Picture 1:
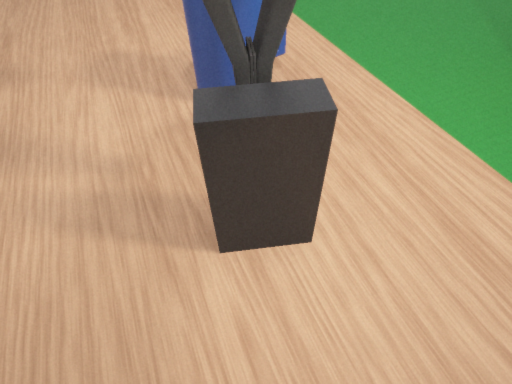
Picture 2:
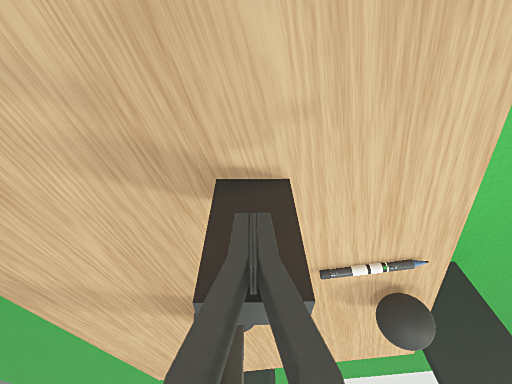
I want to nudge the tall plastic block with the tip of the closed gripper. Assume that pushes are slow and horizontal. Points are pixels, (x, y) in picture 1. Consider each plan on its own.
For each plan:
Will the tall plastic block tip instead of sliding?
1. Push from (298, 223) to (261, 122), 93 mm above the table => Yes
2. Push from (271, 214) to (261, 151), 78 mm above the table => Yes
